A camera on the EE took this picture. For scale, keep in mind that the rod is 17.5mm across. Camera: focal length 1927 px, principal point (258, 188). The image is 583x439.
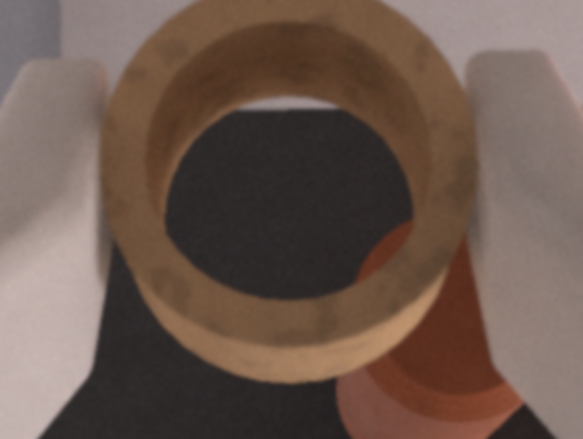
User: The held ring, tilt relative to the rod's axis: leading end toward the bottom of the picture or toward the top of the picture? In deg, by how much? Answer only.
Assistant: 0°
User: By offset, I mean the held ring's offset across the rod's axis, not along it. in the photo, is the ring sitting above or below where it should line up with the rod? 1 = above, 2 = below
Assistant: 1
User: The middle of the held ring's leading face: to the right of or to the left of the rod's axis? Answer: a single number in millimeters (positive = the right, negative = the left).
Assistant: -13.7
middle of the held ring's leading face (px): (289, 217)
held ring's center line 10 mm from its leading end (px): (288, 189)
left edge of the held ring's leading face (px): (124, 218)
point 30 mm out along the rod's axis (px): (497, 239)
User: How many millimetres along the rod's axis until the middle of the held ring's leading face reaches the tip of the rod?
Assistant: Hard to tell when looking along the axis: probably 0 to 16 mm. A side view would help.
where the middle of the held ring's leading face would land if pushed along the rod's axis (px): (289, 242)
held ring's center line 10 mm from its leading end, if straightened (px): (288, 189)
